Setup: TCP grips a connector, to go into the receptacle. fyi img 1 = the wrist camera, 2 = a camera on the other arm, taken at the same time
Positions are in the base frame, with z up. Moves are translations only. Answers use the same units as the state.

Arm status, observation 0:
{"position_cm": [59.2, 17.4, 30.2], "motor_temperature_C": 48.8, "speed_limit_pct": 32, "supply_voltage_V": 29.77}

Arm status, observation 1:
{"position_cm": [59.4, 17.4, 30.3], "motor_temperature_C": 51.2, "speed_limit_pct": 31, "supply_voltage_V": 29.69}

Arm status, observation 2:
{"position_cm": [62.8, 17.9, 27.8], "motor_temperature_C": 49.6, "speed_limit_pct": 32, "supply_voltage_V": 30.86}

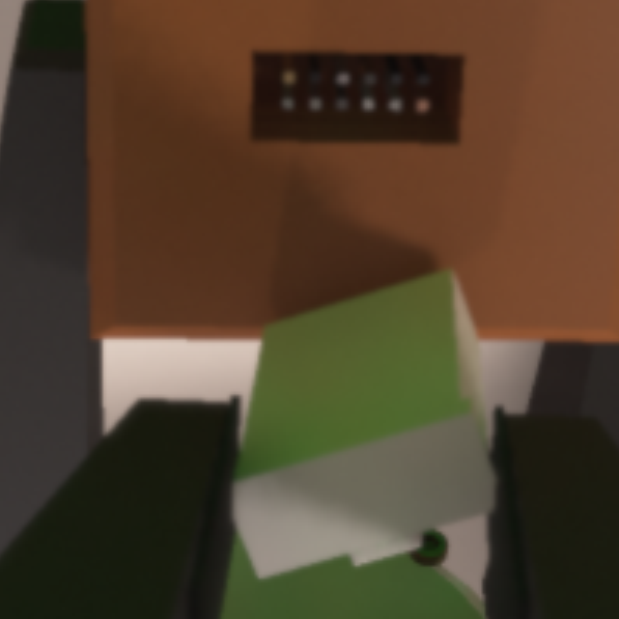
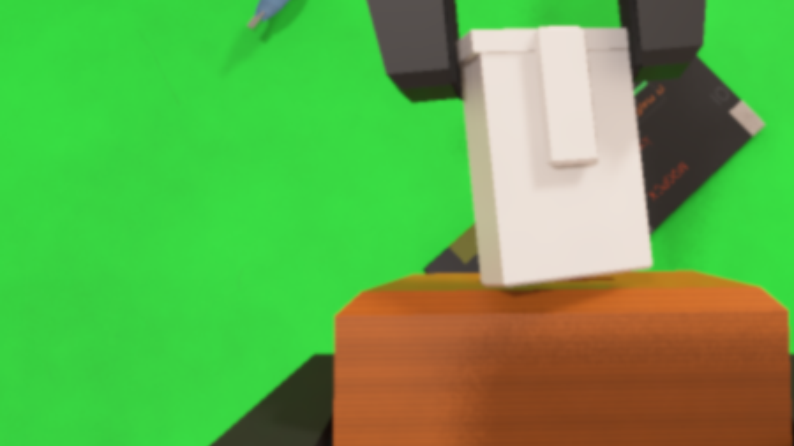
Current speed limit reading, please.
32%
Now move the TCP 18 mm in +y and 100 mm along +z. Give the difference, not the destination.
[0.0, 1.8, 10.0]
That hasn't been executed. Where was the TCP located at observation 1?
[59.4, 17.4, 30.3]
